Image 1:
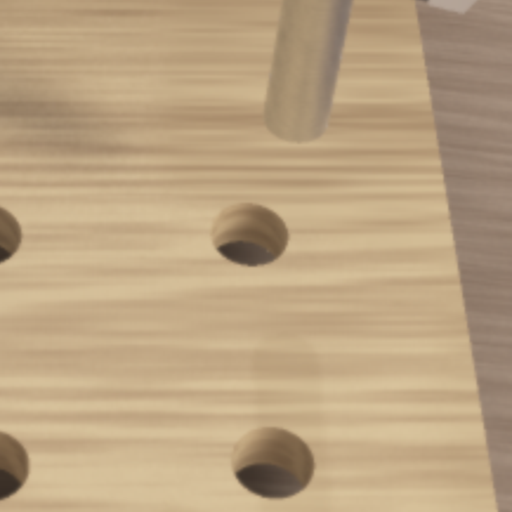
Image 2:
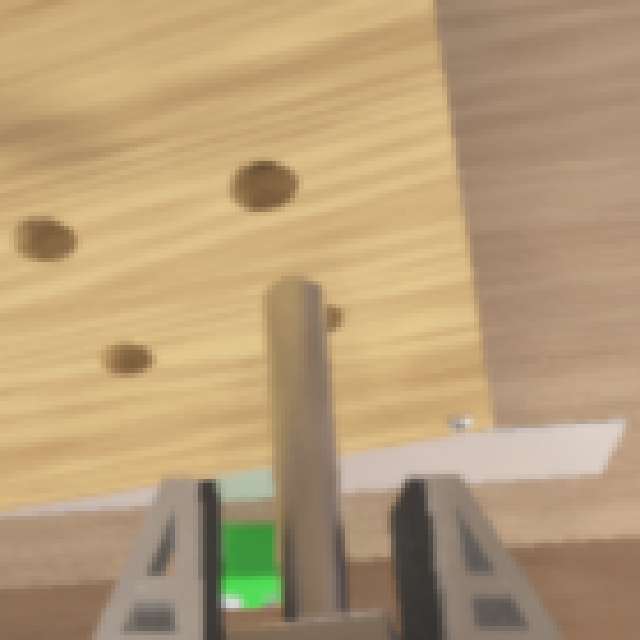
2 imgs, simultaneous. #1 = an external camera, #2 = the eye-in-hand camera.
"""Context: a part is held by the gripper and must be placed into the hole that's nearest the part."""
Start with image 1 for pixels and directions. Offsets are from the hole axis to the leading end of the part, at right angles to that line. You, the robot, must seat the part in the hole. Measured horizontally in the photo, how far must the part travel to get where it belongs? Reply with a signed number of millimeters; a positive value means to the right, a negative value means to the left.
-3 mm

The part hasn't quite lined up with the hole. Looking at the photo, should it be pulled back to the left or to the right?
It should be pulled back to the left.

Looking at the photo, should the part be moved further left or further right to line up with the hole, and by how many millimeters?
Further left, 3 mm

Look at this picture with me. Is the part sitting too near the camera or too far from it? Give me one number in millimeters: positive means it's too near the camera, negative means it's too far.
-2 mm

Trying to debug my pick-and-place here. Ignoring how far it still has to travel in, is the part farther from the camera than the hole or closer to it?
Farther

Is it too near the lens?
No
